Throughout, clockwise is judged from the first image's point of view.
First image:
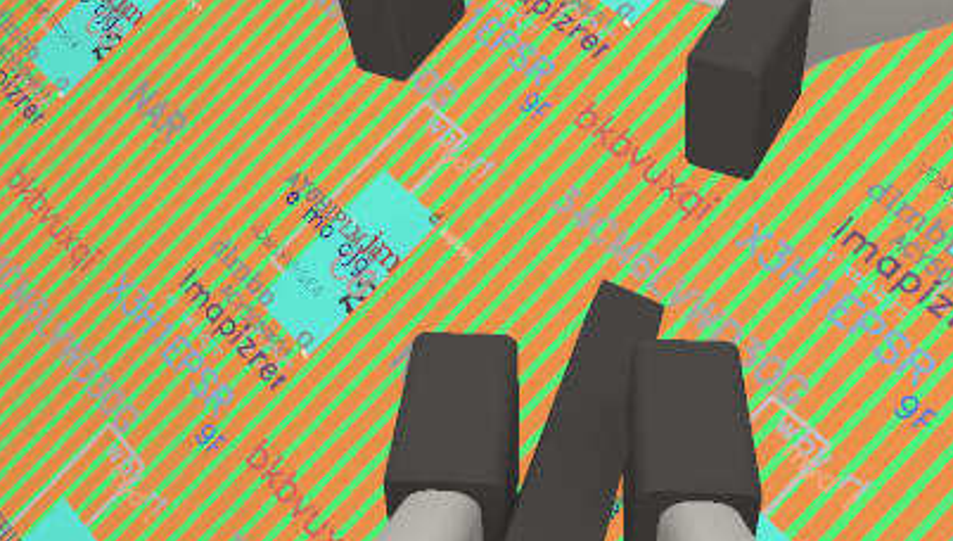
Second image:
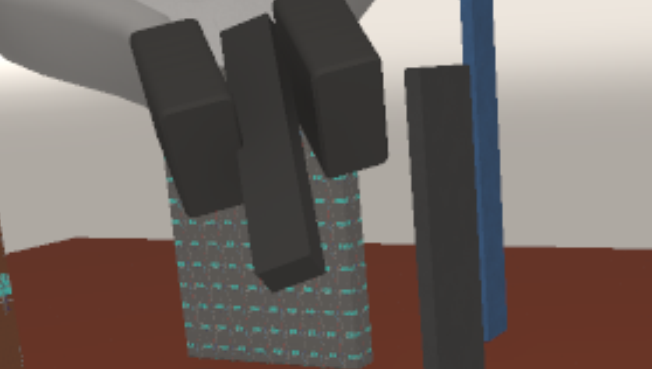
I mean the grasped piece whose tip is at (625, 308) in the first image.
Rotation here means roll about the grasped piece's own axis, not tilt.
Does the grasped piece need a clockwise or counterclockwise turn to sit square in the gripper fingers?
counterclockwise

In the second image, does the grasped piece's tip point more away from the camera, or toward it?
toward

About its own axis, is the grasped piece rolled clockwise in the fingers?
yes
